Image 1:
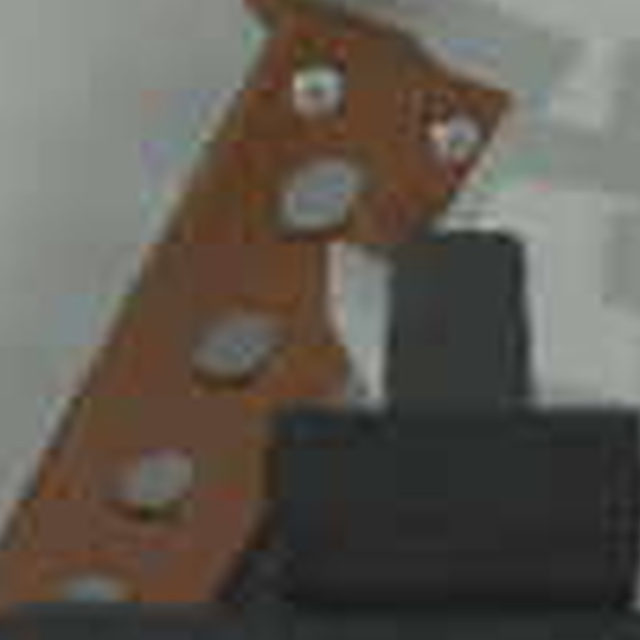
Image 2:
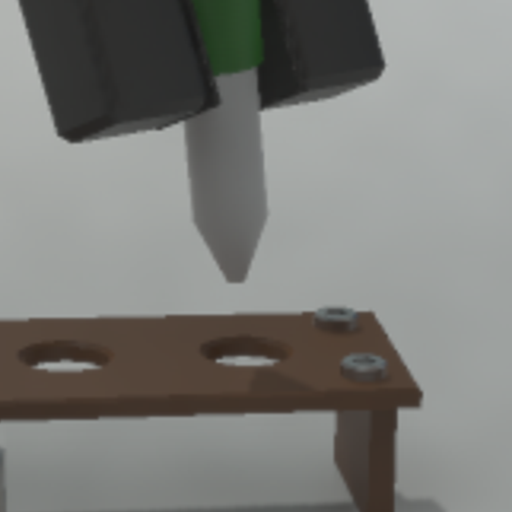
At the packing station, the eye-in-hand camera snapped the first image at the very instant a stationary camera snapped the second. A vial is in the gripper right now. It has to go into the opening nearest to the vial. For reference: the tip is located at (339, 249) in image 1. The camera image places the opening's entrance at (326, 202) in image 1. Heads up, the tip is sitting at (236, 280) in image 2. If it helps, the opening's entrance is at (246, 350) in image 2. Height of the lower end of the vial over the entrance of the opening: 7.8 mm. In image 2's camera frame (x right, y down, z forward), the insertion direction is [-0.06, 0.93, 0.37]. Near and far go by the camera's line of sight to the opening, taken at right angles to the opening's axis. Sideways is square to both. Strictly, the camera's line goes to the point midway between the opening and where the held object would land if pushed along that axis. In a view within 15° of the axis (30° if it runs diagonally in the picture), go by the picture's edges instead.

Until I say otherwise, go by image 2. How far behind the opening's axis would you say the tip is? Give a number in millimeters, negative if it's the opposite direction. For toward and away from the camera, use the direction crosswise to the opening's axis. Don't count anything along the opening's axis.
1.2
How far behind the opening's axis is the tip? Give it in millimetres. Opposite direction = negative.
1.2
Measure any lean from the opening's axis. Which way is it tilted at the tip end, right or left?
right
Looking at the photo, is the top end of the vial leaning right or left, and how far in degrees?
Left, 5.2°
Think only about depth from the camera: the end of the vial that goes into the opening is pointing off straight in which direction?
Away from the camera
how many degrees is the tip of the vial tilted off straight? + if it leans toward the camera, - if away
-4.8°
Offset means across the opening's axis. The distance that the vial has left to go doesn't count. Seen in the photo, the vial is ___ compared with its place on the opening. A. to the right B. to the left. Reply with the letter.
B
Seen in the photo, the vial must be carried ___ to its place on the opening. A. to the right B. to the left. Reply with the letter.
A
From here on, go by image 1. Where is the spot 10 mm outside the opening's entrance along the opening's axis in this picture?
(363, 255)
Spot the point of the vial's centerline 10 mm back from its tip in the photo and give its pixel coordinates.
(379, 317)
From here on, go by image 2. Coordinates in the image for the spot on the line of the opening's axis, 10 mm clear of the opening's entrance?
(247, 264)
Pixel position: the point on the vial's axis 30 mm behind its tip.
(212, 17)
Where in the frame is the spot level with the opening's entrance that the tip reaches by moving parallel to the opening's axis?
(235, 347)
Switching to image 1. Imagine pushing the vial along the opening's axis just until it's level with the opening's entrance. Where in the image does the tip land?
(310, 207)
